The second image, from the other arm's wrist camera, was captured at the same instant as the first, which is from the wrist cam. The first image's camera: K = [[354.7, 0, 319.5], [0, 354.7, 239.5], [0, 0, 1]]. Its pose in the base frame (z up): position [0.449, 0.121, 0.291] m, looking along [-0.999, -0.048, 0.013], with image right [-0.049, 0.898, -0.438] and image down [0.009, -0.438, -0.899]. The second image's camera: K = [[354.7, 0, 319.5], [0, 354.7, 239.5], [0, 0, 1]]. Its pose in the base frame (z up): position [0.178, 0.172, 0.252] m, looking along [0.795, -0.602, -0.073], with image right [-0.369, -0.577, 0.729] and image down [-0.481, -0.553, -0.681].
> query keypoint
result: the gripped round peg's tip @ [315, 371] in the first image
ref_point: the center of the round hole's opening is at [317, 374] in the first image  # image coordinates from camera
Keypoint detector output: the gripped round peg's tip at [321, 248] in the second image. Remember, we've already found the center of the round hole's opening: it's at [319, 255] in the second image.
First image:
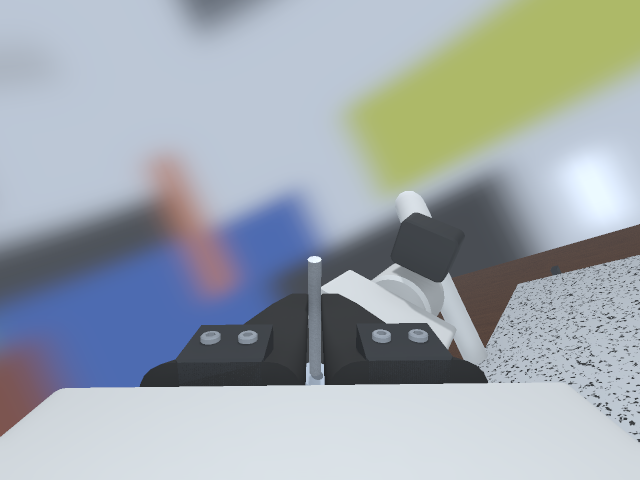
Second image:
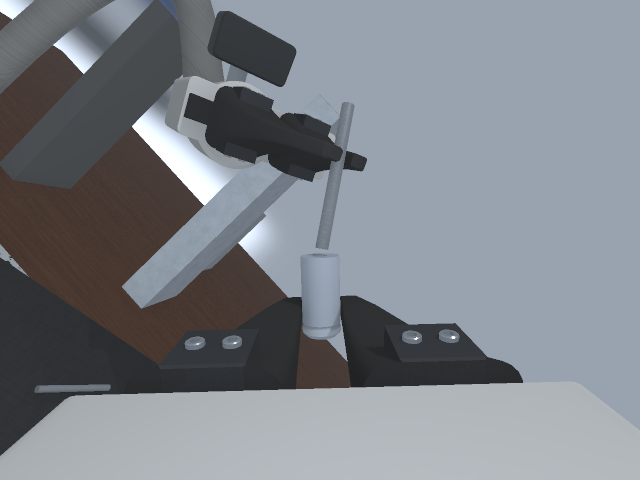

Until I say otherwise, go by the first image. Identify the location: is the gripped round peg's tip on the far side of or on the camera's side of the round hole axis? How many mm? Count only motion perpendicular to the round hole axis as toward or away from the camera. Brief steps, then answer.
The first image: tip at [315, 371], round hole at [317, 374]
The second image: tip at [321, 248], round hole at [319, 255]
Let g be the gap along the axis, d the offset away from the first image's camera, and s the offset to the right in the first image
s ≈ -1.3 mm
In the first image it looks 0.9 mm out along the axis: 0.69 g + 0.73 d = 0.9
In the second image it looks 2.8 mm out along the axis: 0.99 g - 0.12 d - 0.04 s = 2.8
Solving: g = 2.6 mm, d = -1.2 mm
So: Camera's side, 1.2 mm

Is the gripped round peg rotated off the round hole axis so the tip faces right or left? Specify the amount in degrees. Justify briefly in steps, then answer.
Tip at [315, 371]
50 mm back along its center line: [314, 279]
If it were straight, that would be at [344, 283]
The difference has a component of 29.7 px left
At about 2.54 px/mm, that's 29.7 / 2.54 = 11.7 mm
Its rear end leans asin(11.7 / 50) = 14° that way, so its tip points right
So: Right, 14°
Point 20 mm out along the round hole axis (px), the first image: [327, 343]
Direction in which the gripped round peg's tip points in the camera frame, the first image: [0.00, 0.90, 0.44]
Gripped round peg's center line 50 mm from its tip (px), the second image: [344, 126]
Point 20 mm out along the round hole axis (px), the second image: [318, 204]
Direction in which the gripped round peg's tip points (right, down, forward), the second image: [-0.18, 0.98, -0.04]
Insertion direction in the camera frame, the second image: [0.03, 1.00, 0.08]
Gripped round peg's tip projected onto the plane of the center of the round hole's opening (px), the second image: [321, 255]
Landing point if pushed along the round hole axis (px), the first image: [313, 375]
